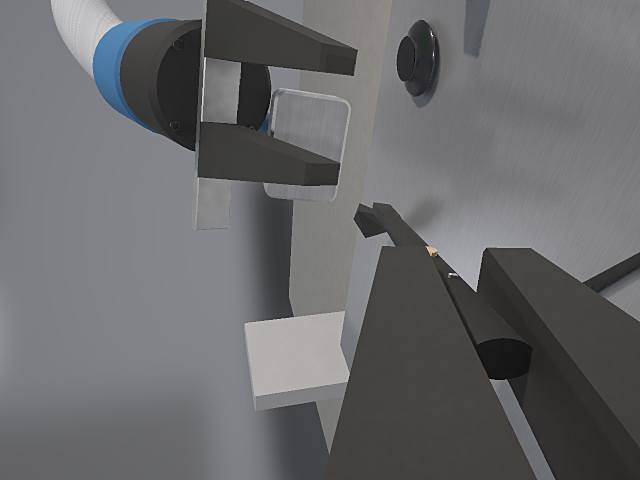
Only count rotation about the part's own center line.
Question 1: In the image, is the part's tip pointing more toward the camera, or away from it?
Away

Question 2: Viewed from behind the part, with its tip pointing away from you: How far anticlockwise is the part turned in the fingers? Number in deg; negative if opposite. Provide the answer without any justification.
-9

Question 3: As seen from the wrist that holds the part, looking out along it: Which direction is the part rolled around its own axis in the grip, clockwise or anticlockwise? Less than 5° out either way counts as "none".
Clockwise

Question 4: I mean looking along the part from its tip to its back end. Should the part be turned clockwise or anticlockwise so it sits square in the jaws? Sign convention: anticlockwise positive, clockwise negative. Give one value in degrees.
-9
